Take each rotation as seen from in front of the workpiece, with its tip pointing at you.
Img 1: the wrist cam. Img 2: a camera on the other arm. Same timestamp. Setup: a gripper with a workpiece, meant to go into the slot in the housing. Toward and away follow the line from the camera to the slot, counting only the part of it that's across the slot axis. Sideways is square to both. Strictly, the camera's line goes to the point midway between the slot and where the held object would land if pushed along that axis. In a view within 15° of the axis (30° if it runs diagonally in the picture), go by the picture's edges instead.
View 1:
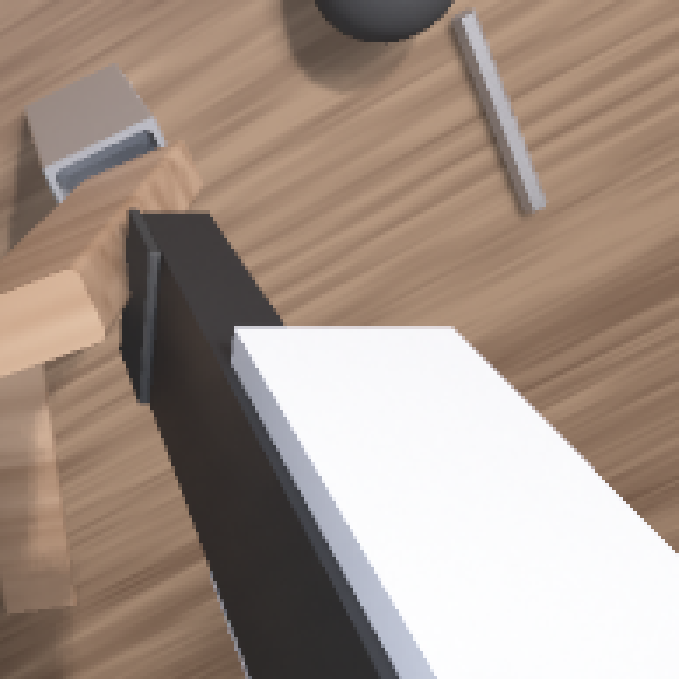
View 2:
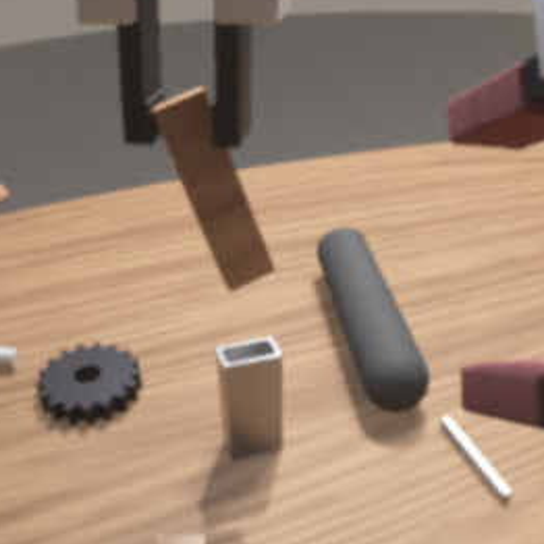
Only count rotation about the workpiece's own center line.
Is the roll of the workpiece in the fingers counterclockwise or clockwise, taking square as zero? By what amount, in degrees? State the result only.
28 degrees clockwise

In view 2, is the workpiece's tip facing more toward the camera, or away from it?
away
